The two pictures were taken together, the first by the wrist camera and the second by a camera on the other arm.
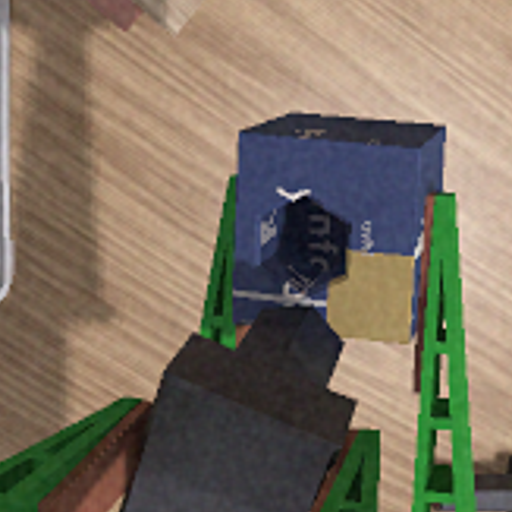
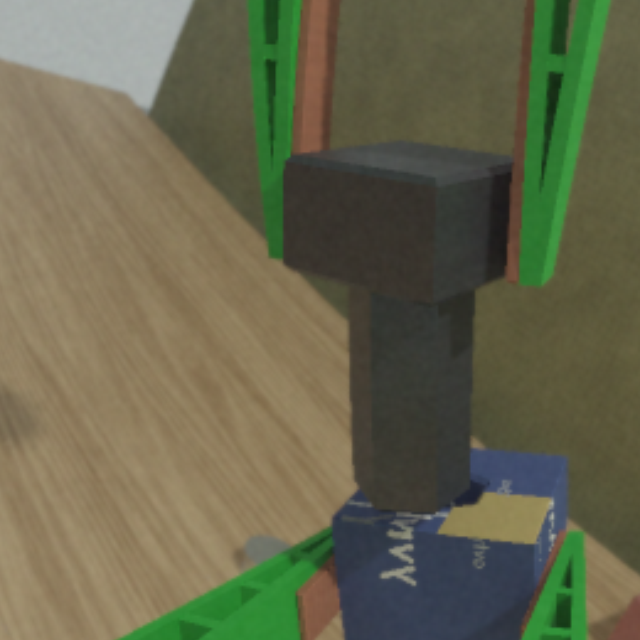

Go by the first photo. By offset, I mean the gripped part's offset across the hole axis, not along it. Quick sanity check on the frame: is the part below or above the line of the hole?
Below
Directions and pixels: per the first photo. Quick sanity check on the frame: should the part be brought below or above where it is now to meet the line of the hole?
Above
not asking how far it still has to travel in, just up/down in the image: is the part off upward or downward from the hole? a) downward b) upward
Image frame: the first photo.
a
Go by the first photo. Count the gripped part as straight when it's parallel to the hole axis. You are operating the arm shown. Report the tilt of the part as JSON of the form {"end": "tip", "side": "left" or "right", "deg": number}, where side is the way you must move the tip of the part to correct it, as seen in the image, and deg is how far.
{"end": "tip", "side": "right", "deg": 3}
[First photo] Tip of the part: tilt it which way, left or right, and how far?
3° to the right
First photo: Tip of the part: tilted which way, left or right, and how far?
3° to the left
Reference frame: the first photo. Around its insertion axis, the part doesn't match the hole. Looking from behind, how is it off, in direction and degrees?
Clockwise by 18°
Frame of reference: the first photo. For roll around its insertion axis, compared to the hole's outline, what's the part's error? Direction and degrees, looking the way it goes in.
Clockwise 18°
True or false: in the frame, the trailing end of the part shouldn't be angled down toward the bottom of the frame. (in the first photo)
True
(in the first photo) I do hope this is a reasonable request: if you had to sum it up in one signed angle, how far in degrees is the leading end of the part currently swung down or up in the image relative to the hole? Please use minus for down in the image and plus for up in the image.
+5°
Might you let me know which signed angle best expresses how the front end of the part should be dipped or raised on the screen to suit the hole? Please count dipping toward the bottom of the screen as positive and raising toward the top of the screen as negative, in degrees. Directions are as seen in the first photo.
+5°
